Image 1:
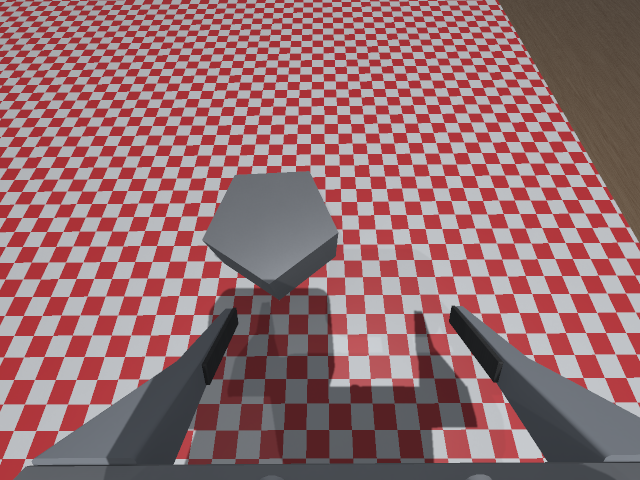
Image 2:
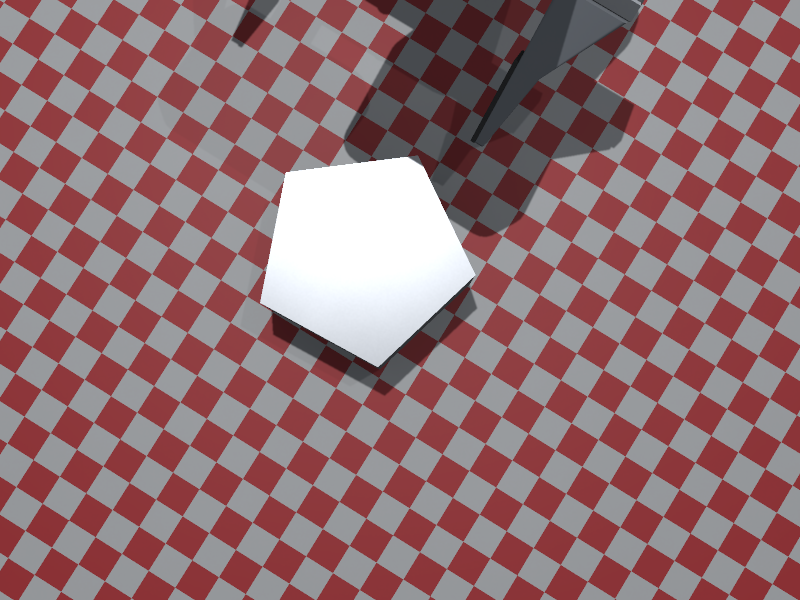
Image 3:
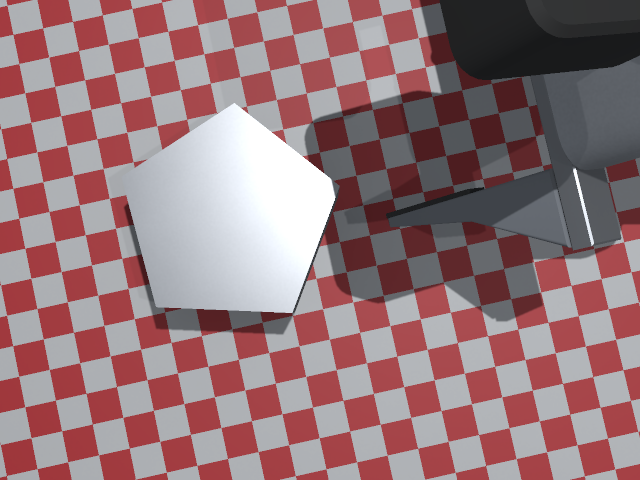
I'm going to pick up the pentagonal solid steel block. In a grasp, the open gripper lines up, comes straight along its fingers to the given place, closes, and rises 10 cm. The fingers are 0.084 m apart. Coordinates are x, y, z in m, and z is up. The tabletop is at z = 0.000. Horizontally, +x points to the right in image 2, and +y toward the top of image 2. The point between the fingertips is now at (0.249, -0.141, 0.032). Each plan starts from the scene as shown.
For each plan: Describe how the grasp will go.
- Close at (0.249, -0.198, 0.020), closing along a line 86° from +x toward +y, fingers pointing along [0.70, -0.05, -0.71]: It's held firmly, and lifts cleanly.
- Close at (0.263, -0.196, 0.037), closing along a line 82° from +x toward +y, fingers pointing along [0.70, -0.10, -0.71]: The fingers miss it, and close on air.
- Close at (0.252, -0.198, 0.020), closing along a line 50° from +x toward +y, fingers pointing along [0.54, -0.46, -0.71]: It's held firmly, and lifts cleanly.
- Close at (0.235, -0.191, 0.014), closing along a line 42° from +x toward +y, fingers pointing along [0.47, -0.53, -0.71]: It slips out as the fingers close.
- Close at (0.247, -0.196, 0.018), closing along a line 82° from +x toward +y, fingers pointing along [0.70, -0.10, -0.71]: It's held firmly, and lifts cleanly.
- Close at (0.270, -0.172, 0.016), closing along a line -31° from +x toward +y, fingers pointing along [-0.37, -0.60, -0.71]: It slips out as the fingers close.
